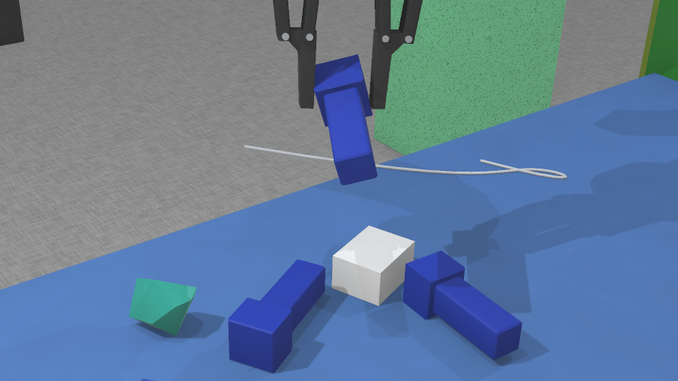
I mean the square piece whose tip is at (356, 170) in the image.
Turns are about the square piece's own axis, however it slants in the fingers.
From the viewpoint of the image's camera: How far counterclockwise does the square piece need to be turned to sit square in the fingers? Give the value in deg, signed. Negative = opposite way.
-19
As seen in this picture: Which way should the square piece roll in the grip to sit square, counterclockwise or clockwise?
clockwise
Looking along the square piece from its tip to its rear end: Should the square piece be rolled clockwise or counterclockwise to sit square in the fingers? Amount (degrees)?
19 degrees clockwise
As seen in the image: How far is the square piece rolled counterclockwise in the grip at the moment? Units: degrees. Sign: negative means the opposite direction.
19
